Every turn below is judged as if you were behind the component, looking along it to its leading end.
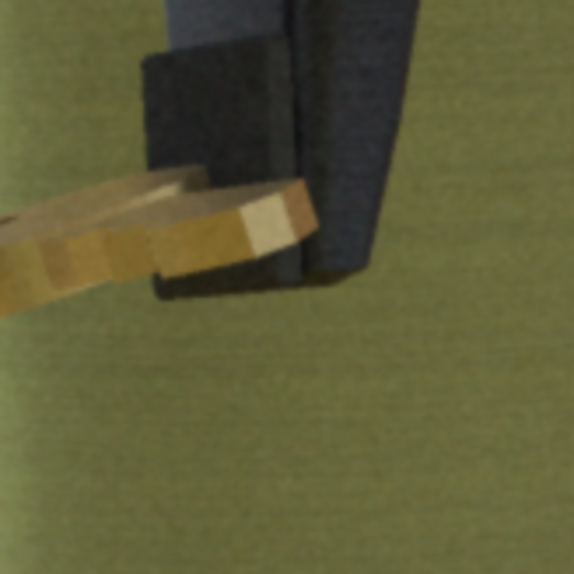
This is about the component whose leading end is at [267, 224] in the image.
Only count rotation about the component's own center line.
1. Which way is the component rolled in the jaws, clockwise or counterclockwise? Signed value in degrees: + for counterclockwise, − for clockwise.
-16

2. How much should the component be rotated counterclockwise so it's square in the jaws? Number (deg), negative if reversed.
16
